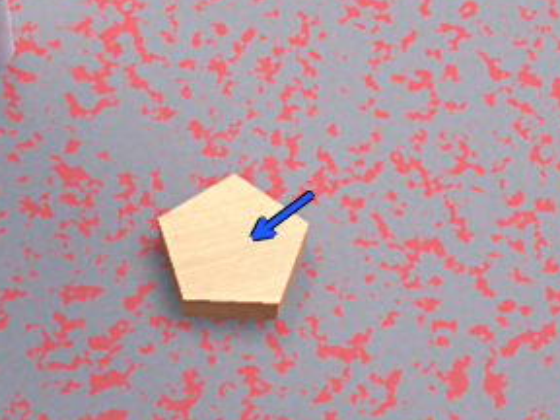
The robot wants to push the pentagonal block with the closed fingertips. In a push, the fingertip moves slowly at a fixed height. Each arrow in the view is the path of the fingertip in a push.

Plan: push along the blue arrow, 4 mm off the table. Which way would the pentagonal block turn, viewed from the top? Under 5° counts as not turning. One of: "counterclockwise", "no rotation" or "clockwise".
no rotation
